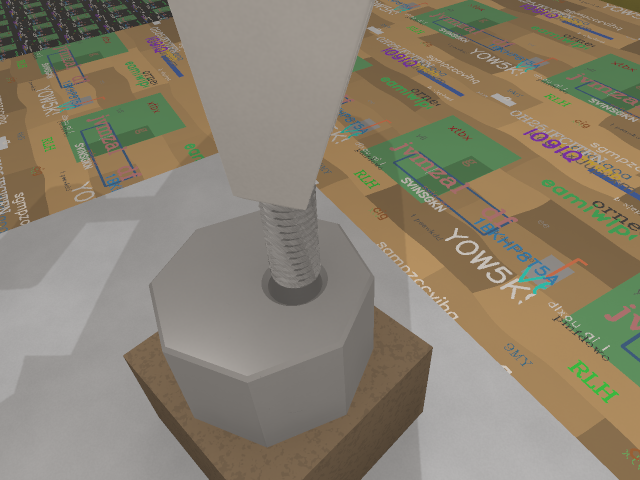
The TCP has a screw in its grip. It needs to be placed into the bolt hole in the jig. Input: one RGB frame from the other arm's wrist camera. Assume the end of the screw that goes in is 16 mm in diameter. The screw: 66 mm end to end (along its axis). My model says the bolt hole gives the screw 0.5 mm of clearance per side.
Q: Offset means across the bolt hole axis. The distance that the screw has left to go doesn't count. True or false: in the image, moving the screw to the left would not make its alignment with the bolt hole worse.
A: True

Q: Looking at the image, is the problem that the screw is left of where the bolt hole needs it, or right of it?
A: It's right of it.

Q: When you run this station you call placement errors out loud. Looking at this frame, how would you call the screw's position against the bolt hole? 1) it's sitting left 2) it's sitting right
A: 2

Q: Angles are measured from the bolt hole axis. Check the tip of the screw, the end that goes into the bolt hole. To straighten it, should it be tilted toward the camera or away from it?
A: Toward the camera

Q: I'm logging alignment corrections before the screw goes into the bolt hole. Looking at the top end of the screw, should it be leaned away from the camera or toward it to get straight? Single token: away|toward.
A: away

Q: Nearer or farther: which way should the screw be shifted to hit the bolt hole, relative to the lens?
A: Nearer
